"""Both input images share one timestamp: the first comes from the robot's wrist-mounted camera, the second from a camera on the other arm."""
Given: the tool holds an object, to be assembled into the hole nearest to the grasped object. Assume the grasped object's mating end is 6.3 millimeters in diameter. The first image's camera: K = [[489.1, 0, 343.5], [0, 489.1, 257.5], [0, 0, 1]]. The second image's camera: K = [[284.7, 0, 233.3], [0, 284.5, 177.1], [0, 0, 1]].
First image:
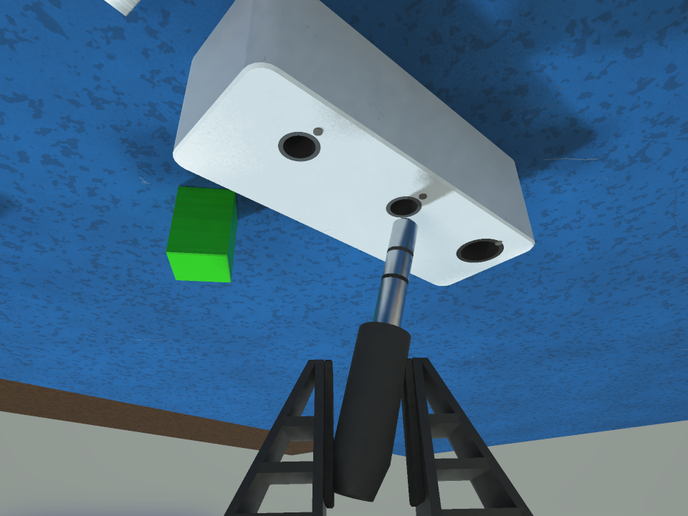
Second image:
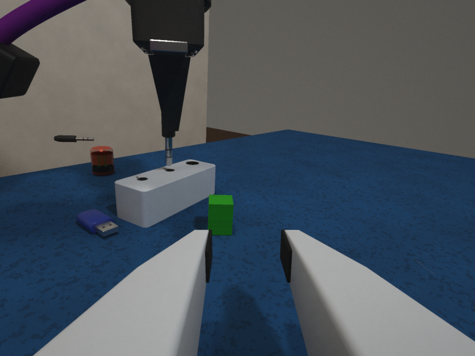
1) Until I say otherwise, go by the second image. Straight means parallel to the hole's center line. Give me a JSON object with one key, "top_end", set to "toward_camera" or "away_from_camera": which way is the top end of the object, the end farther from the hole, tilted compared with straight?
{"top_end": "toward_camera"}
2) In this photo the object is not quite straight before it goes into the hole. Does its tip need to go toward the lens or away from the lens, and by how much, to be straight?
Toward the lens, 14°
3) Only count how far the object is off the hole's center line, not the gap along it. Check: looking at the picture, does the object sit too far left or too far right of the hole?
Too far left
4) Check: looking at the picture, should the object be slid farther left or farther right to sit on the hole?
Farther right
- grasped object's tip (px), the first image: [406, 223]
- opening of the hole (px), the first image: [403, 207]
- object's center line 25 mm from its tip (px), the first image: [388, 312]
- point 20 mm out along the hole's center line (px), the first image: [410, 275]
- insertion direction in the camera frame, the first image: [-0.02, -0.86, 0.50]
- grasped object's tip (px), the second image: [169, 164]
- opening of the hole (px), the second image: [170, 170]
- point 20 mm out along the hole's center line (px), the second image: [169, 149]
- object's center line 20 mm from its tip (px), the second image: [168, 145]
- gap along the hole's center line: 5.5 mm
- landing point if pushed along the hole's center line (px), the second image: [169, 170]
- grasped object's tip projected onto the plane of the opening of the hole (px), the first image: [404, 205]
